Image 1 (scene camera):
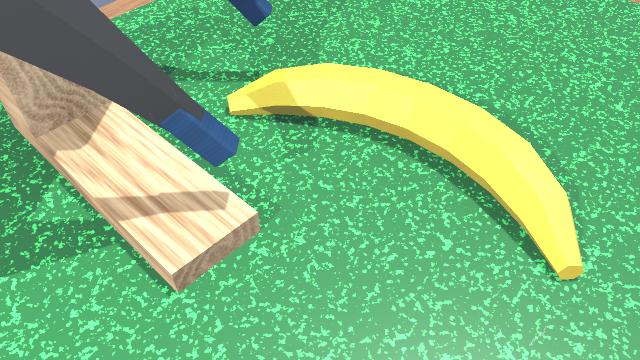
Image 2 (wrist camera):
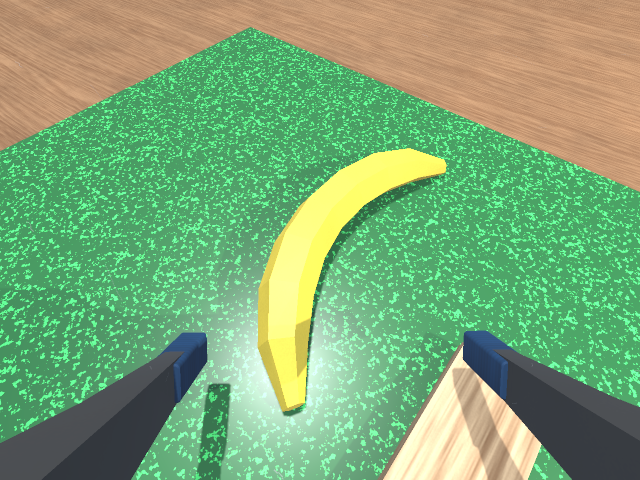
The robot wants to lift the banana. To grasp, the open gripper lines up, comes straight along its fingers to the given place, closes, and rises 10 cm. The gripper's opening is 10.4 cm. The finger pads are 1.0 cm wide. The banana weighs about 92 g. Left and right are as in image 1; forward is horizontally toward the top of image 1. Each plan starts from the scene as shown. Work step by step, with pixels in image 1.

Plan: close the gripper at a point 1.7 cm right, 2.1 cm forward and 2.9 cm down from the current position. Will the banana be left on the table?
Open fingertips: (278, 161) and (296, 48)
Their height above the table: 0.9 cm
Way in: clear.
The fingers overlap it by 1.6 cm from their tips.
Width at the pads: 2.5 cm
Once gripped, the pads press on it about 10° from head-on.
Weight: about 92 g
Center of mass: (410, 125)
The pads can hold that.
Answer: No

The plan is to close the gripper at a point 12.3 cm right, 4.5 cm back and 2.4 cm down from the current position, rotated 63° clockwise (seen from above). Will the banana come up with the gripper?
Open fingertips: (415, 208) and (600, 143)
Their height above the table: 1.4 cm
Way in: clear.
The fingers overlap it by 2.0 cm from their tips.
Width at the pads: 2.9 cm
Once gripped, the pads press on it about 5° from head-on.
Weight: about 92 g
Center of mass: (410, 125)
The pads can hold that.
Answer: Yes

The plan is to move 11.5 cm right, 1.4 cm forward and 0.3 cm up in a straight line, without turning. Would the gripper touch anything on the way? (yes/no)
Path of the gripper's tip: (248, 73) to (480, 50)
Height above the table: 3.8 cm to 4.2 cm
Nothing is in the way.
Answer: no
